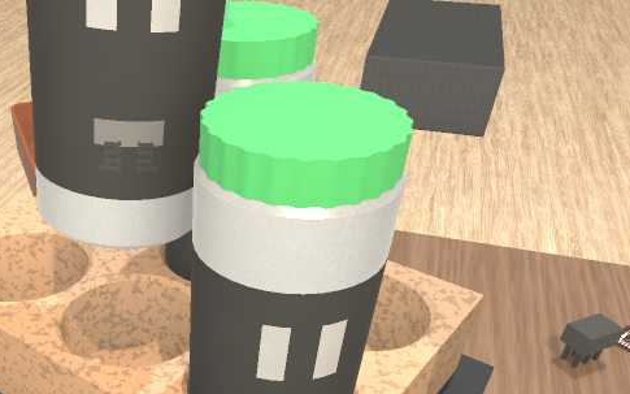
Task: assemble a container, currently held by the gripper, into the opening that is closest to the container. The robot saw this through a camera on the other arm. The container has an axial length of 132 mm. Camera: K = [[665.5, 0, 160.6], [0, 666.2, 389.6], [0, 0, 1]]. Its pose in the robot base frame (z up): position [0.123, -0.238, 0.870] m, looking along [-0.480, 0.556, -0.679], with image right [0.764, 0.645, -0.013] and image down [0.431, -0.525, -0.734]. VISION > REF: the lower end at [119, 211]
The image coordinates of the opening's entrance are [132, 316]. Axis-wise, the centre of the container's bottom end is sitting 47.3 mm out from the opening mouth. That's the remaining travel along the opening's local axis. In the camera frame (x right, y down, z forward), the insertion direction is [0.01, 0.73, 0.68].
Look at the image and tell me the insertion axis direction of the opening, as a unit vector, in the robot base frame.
[0.00, 0.00, -1.00]
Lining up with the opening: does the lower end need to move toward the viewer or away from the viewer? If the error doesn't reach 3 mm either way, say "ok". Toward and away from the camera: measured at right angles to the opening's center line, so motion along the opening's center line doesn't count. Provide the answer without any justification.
ok
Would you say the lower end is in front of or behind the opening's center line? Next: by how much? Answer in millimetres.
In front, 0.8 mm
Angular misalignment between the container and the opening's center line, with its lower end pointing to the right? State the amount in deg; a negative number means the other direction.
-5
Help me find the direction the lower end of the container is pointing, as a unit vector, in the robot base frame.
[-0.05, -0.07, -1.00]
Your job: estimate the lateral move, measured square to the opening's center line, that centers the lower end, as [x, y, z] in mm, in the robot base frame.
[1.1, 2.2, 0.0]
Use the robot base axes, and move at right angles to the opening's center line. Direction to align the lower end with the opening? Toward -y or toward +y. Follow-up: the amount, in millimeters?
+y, 2.2 mm
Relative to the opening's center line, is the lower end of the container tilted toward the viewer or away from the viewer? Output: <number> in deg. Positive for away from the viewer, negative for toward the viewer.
-1
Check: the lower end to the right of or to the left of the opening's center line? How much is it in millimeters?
Left, 2.4 mm
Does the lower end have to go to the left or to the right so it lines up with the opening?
Right
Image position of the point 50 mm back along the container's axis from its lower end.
[124, 60]
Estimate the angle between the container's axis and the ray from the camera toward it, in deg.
63°
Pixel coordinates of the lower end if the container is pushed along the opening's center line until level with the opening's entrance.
[126, 318]
